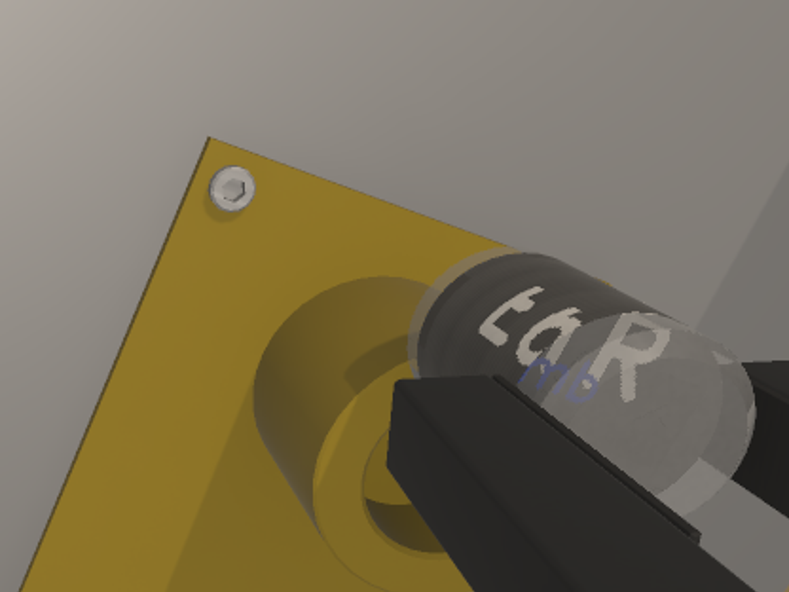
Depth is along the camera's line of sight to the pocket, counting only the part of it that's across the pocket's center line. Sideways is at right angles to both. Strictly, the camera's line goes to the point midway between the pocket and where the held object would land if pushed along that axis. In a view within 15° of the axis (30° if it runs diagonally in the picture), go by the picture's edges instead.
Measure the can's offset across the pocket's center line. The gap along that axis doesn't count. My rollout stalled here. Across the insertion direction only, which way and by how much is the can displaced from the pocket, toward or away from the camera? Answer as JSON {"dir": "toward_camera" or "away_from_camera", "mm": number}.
{"dir": "toward_camera", "mm": 13.4}
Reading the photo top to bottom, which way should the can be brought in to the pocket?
Toward the bottom
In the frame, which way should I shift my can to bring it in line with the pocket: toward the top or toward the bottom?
bottom
